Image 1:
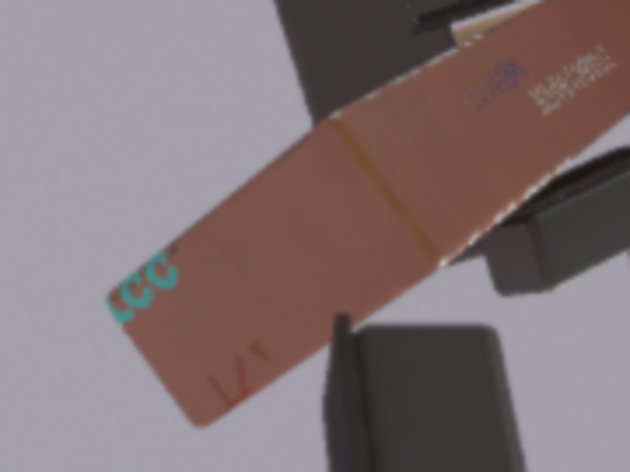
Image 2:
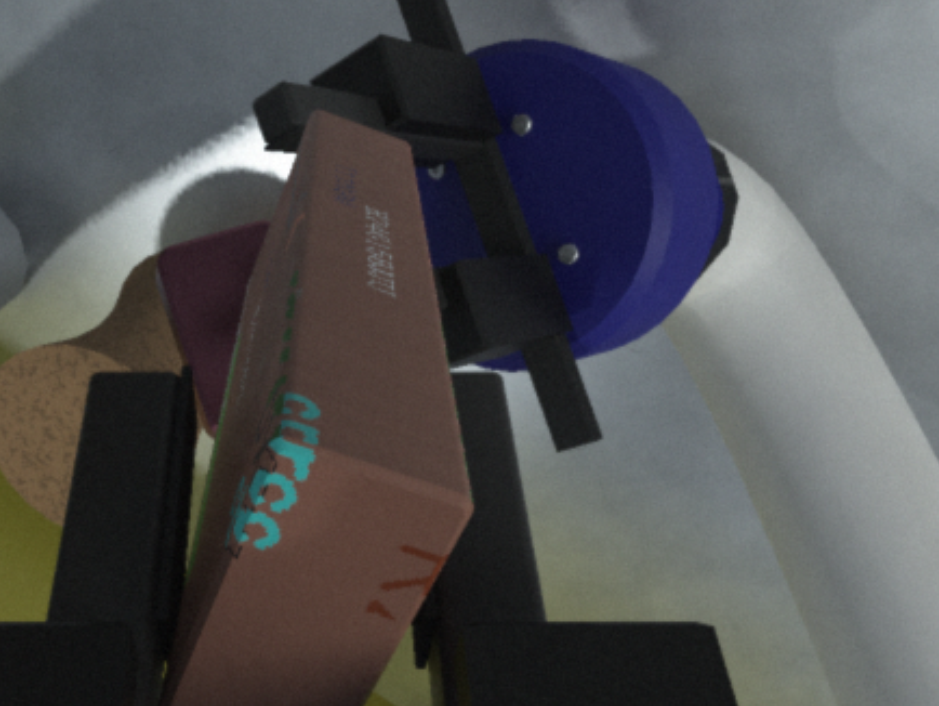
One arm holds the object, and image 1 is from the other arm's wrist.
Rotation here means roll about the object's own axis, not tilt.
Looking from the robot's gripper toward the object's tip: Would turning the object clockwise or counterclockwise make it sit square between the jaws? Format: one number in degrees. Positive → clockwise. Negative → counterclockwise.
-20
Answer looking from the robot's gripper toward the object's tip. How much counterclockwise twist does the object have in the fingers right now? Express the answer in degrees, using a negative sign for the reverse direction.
-20
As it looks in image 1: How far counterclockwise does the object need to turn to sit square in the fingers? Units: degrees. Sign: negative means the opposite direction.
-20
